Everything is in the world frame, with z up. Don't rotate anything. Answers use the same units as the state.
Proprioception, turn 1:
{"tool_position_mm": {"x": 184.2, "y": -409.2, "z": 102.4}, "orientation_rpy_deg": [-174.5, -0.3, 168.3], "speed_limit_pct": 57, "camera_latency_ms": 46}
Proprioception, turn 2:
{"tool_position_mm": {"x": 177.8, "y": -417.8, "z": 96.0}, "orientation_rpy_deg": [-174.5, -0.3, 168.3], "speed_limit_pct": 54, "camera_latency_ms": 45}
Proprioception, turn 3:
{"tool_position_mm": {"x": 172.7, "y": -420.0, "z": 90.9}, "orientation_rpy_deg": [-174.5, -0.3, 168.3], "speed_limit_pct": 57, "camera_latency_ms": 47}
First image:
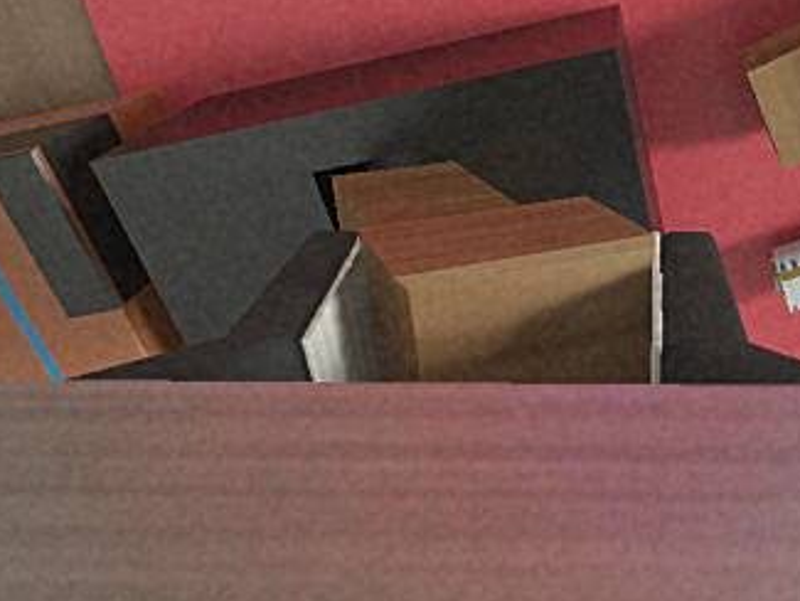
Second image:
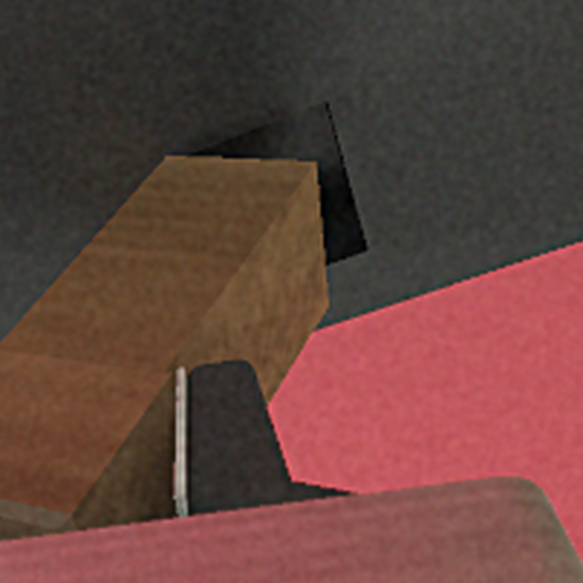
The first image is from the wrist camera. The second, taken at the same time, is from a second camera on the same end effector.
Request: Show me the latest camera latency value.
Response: 47 ms

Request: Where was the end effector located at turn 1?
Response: {"x": 184.2, "y": -409.2, "z": 102.4}
